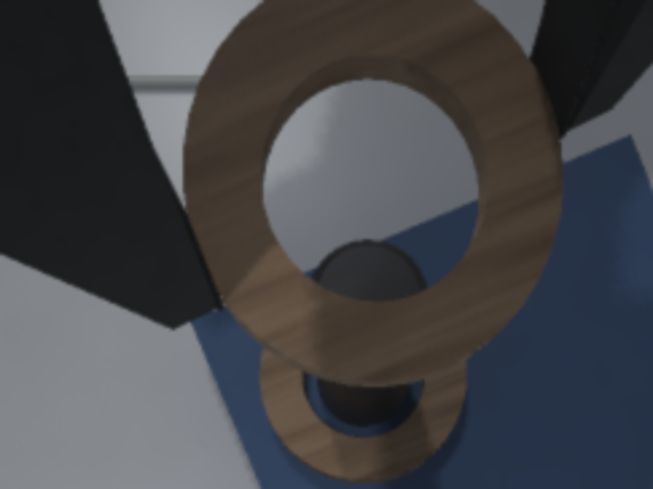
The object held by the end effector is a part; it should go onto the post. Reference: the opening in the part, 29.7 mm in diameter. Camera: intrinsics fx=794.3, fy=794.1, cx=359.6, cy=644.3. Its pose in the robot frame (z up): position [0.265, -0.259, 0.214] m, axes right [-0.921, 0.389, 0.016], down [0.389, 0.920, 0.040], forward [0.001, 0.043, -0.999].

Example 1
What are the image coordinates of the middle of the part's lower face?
(372, 198)
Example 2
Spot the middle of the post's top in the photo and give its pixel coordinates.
(368, 297)
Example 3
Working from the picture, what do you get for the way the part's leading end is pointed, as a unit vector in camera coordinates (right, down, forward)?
[-0.07, -0.17, 0.98]
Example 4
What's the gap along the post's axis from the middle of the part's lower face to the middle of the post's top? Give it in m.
0.0346 m
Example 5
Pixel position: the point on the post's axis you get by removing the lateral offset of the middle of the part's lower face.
(375, 197)
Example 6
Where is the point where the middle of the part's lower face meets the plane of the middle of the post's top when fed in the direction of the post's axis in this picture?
(366, 298)
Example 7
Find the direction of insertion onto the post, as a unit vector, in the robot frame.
[0.00, 0.00, -1.00]
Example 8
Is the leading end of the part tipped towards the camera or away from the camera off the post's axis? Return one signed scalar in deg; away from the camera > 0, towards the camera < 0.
7
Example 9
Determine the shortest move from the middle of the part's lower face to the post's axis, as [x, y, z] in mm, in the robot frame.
[-0.5, 0.0, 0.0]
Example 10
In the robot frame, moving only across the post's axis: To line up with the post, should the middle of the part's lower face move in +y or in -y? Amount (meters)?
0.0000 m
